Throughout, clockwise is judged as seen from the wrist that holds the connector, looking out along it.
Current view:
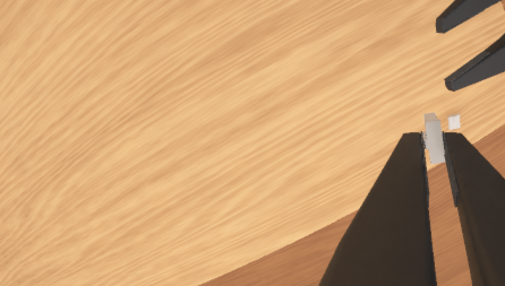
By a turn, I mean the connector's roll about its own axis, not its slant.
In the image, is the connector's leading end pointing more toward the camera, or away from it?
away
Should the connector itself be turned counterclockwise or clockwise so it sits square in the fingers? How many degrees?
clockwise, 9°
